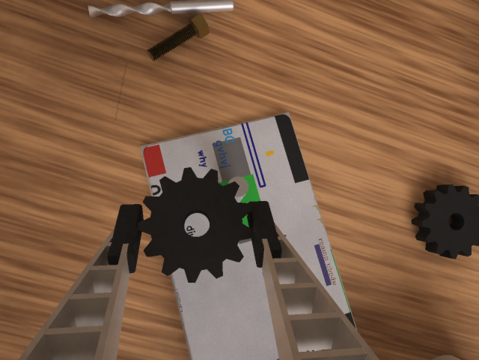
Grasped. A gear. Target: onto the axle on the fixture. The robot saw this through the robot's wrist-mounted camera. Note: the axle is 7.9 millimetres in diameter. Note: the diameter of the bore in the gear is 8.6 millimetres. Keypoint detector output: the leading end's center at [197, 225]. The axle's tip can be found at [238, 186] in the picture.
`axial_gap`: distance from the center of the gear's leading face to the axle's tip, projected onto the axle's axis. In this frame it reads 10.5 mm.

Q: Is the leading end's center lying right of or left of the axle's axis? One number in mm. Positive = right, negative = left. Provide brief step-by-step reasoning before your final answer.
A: Leading end at [197, 225], axle at [238, 186]
Gap along the axis ≈ 10.5 mm
Pushed straight on, it lands at [197, 228]
Its miss has a component of 40.6 px left
Scale that way ≈ 2.68 px/mm
Offset = 40.6 / 2.68 = 15.1 mm
Answer: -15.1
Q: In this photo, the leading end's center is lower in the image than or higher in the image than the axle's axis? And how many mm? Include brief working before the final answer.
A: Leading end at [197, 225], axle at [238, 186]
Gap along the axis ≈ 10.5 mm
Pushed straight on, it lands at [197, 228]
Its miss has a component of 42.2 px down in the image
Scale that way ≈ 2.66 px/mm
Offset = 42.2 / 2.66 = 15.9 mm
Answer: Lower, 15.9 mm
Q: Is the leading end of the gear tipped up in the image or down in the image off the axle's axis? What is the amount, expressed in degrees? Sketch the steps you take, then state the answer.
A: Leading end at [197, 225]
10 mm back along its center line: [196, 222]
If it were straight, that would be at [197, 222]
The difference has a component of 0.3 px down in the image
At about 3.17 px/mm, that's 0.3 / 3.17 = 0.1 mm
Its rear end leans asin(0.1 / 10) = 1° that way, so its leading end points up in the image
Answer: Up, 1°
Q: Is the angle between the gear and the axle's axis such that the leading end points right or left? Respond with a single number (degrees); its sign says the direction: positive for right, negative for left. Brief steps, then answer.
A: Leading end at [197, 225]
10 mm back along its center line: [196, 222]
If it were straight, that would be at [197, 222]
The difference has a component of 0.6 px left
At about 3.18 px/mm, that's 0.6 / 3.18 = 0.2 mm
Its rear end leans asin(0.2 / 10) = 1° that way, so its leading end points right
Answer: 1
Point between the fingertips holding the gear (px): [196, 211]
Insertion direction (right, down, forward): [-0.11, 0.21, 0.97]
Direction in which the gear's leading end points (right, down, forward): [-0.09, 0.20, 0.98]
